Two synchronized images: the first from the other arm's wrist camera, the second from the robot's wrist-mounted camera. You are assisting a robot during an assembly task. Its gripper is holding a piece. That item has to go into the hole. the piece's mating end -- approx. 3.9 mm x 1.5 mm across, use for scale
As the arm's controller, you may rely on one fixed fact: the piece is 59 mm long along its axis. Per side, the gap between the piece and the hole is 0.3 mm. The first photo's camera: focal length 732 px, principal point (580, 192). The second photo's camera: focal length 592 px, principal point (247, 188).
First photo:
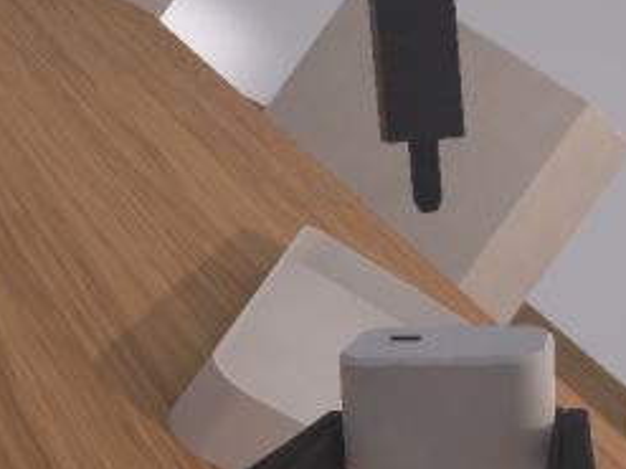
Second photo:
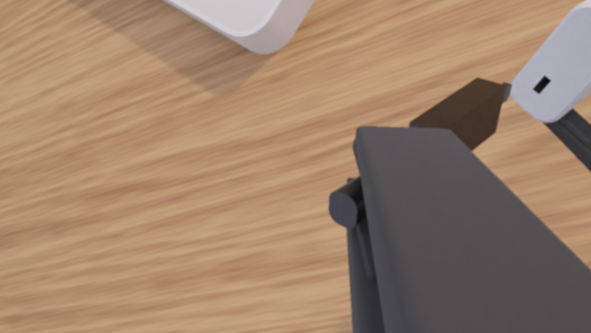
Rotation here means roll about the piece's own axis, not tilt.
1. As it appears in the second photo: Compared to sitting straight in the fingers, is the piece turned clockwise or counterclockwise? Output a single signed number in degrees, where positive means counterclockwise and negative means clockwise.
+4
